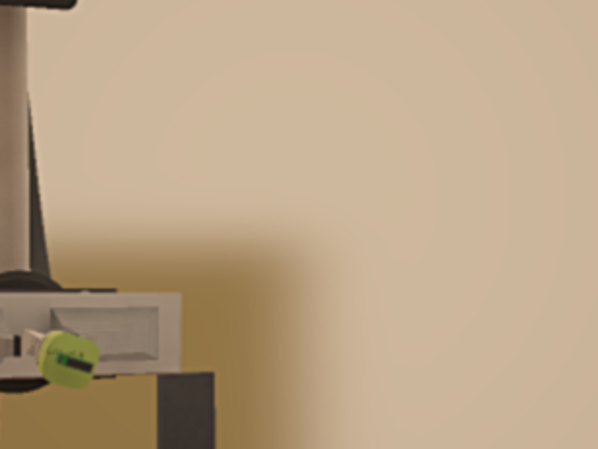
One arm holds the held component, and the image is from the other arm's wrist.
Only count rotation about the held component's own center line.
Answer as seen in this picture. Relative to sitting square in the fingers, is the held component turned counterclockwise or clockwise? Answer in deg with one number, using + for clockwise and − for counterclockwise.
18.0
